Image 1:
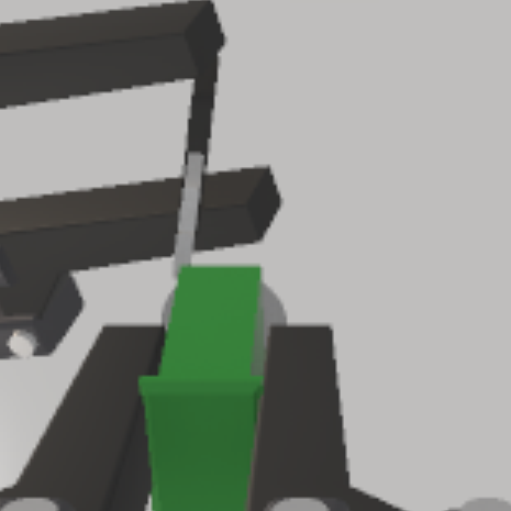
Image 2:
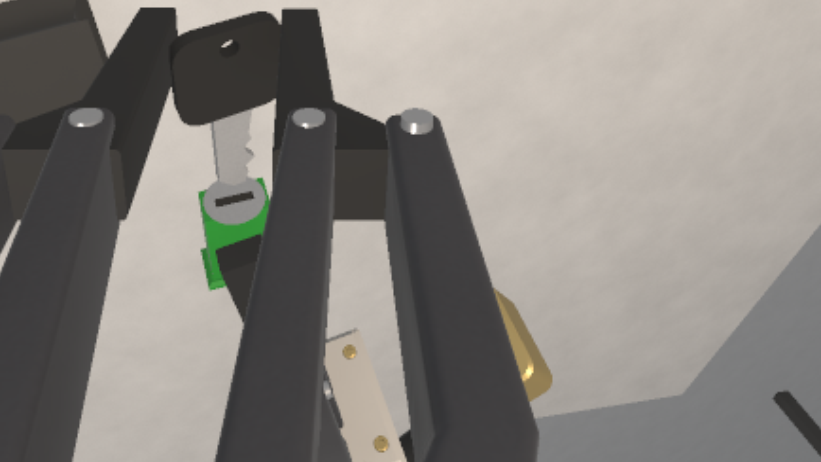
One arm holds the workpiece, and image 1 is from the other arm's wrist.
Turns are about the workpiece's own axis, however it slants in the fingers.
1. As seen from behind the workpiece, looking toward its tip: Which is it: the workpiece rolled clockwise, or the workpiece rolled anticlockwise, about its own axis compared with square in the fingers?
anticlockwise
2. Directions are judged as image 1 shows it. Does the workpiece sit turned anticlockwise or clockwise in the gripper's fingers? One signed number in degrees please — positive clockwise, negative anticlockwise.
25
